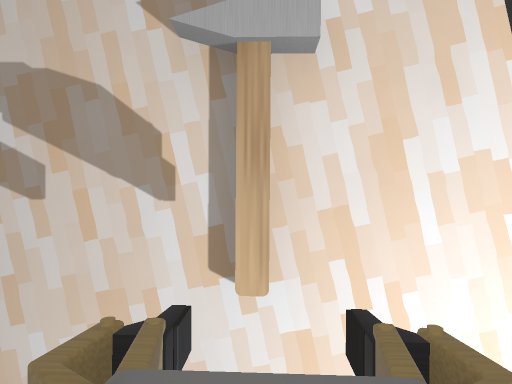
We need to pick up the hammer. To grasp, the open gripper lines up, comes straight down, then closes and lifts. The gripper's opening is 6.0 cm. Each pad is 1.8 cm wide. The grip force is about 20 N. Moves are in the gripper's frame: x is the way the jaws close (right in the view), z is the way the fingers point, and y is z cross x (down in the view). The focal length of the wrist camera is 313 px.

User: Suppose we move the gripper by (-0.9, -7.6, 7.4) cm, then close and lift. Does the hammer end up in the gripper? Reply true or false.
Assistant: true

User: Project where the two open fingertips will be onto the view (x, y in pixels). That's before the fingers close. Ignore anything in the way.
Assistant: (207, 155) and (303, 155)

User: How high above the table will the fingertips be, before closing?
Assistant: 0.7 cm

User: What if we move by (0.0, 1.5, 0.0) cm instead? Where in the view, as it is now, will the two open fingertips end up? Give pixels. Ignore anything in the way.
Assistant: (191, 365) and (345, 370)

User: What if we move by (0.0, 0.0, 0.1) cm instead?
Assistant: (191, 326) and (343, 330)

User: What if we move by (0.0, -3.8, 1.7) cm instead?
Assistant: (201, 226) and (336, 227)

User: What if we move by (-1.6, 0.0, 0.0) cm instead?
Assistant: (151, 327) and (303, 330)

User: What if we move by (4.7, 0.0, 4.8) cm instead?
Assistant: (299, 290) and (412, 292)

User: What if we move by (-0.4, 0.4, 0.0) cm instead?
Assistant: (182, 338) and (336, 342)

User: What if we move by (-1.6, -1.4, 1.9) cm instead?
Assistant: (167, 277) and (299, 280)
